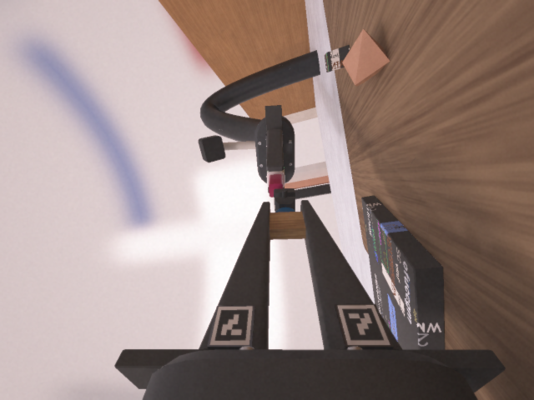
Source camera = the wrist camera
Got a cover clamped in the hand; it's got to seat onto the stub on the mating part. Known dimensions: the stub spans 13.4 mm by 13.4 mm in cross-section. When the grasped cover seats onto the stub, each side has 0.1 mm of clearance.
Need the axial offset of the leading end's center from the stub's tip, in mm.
3.2 mm

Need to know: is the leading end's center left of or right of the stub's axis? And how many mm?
right, 7.3 mm

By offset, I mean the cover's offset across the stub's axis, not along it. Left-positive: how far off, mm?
-7.3 mm

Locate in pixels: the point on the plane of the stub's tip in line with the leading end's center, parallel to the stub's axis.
(284, 196)

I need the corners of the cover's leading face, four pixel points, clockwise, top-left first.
(273, 188), (294, 187), (294, 206), (274, 207)

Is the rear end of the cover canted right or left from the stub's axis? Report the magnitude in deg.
0 degrees

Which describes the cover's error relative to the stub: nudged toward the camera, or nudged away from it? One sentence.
It's nudged away from the camera.

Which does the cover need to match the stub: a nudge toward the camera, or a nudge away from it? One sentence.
It needs a nudge toward the camera.

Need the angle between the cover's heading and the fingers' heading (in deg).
7 degrees

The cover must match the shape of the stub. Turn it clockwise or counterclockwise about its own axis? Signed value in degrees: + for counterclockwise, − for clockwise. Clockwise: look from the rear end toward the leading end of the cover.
0

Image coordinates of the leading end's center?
(284, 197)

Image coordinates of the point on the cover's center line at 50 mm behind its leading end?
(287, 228)

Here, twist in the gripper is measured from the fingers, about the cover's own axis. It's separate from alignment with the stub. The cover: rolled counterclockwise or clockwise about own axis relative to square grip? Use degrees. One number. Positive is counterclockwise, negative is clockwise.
0

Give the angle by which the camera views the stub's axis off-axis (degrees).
24 degrees

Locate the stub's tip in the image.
(276, 190)
